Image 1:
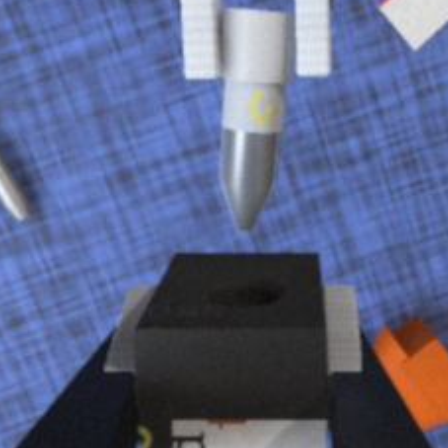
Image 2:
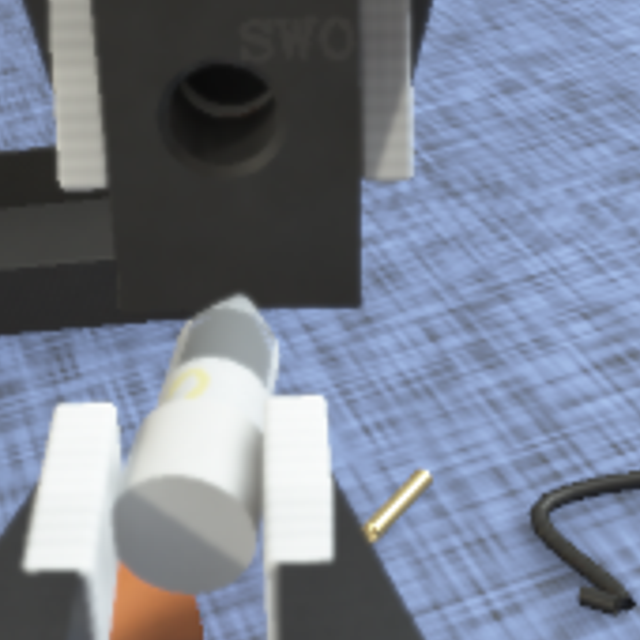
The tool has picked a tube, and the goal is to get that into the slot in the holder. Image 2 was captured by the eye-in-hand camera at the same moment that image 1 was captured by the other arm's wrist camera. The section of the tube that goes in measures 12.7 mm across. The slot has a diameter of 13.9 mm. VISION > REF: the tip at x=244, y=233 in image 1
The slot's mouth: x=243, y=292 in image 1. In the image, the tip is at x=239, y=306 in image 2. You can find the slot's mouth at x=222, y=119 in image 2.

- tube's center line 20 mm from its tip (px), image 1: x=251, y=142
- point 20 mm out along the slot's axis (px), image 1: x=241, y=189
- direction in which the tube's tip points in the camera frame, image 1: [-0.09, 0.97, 0.23]
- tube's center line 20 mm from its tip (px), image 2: x=218, y=390
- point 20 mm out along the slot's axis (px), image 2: x=214, y=189
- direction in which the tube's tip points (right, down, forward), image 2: [0.11, -0.46, 0.88]
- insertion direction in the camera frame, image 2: [0.02, -0.47, 0.88]
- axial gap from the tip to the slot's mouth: 5.5 mm
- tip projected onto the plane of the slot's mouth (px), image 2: x=241, y=285
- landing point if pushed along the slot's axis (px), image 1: x=244, y=257
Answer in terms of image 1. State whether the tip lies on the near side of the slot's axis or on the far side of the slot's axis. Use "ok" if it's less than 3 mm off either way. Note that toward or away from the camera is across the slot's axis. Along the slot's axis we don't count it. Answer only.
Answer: far side
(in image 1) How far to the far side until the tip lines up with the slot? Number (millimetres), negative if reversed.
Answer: -23.9
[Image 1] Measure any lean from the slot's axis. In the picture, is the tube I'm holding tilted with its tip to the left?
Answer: Yes
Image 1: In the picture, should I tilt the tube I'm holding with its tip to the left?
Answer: No
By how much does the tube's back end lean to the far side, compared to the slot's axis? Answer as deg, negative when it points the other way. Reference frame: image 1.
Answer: -1
